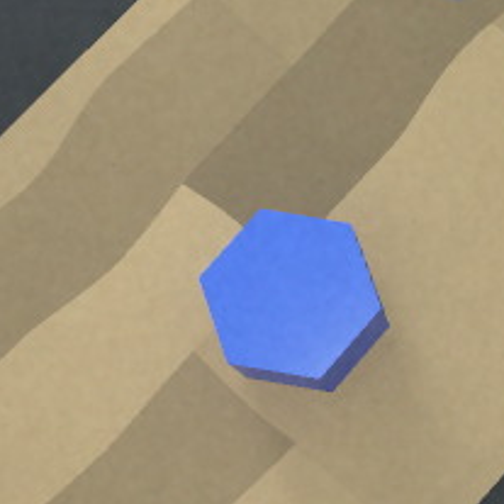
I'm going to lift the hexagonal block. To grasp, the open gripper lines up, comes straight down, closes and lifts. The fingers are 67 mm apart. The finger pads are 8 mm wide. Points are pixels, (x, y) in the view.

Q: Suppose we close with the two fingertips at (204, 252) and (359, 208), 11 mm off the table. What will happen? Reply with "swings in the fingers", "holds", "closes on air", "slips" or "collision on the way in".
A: slips
